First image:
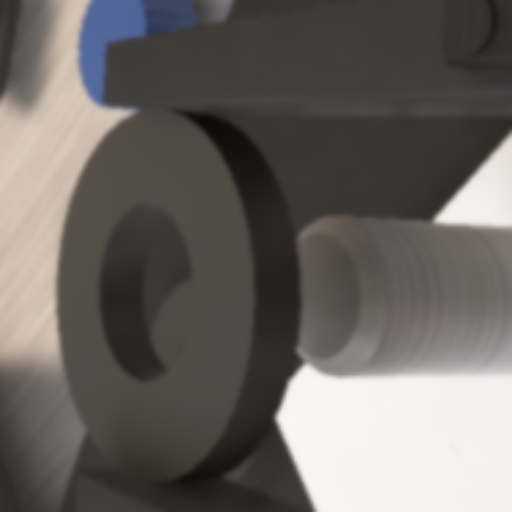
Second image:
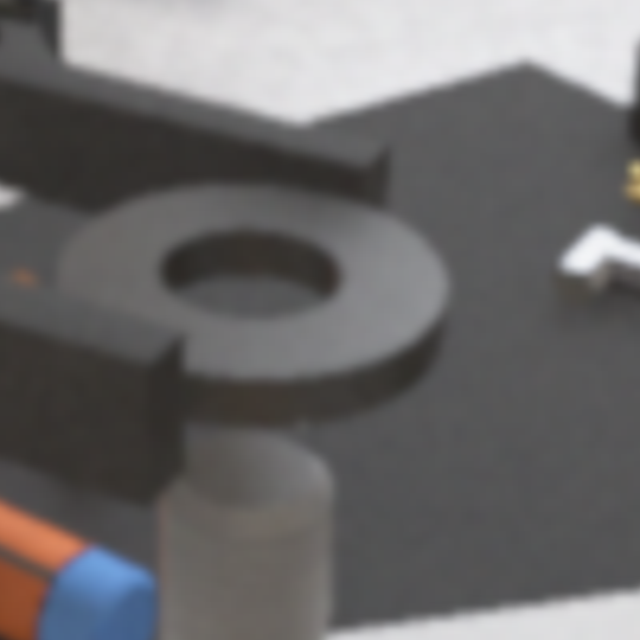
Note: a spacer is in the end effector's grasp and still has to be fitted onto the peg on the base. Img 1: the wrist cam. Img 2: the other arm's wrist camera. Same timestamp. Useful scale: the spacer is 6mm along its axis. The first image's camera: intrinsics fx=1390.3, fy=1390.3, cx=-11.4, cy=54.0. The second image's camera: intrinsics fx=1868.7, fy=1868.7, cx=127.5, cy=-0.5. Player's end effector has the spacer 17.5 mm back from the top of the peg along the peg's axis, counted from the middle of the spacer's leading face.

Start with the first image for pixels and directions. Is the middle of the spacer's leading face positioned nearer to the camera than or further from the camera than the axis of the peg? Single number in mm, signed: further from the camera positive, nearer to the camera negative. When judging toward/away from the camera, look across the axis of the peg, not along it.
-0.2
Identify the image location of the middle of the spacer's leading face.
[189, 292]
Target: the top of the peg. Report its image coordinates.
[318, 295]
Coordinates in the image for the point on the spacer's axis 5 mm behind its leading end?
[149, 291]
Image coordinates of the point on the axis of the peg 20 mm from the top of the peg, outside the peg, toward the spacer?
[168, 291]
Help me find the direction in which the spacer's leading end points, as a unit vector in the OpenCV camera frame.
[0.90, 0.10, 0.43]
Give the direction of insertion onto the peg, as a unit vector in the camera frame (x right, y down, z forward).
[0.90, 0.10, 0.43]
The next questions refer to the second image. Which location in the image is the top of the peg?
[246, 469]
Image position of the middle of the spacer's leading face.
[249, 322]
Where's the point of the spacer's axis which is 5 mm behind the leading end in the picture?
[250, 278]
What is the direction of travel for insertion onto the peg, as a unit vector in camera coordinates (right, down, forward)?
[0.00, 0.94, 0.35]
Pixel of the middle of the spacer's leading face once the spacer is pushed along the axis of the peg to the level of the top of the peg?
[245, 469]
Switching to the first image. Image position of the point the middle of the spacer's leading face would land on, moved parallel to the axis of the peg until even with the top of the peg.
[319, 296]
